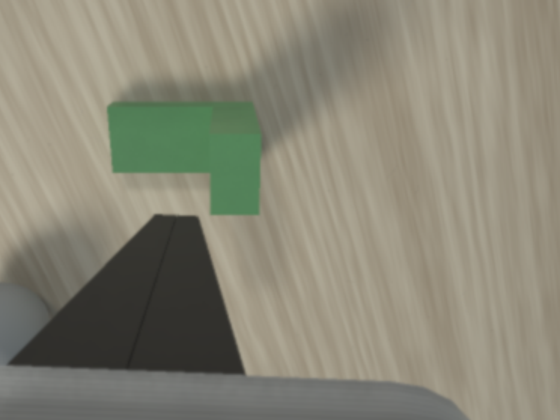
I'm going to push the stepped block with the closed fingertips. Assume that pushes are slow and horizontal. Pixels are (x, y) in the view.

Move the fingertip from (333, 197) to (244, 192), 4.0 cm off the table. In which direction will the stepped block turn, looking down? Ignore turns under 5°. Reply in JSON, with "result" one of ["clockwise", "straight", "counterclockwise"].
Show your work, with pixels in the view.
In the view, it goes mostly left.
The center of mass is at (208, 146). Projected to the push's height, it's at (206, 158).
The push's line passes below the center of mass.
Pushing left, below the center of mass, turns it clockwise.
Answer: {"result": "clockwise"}
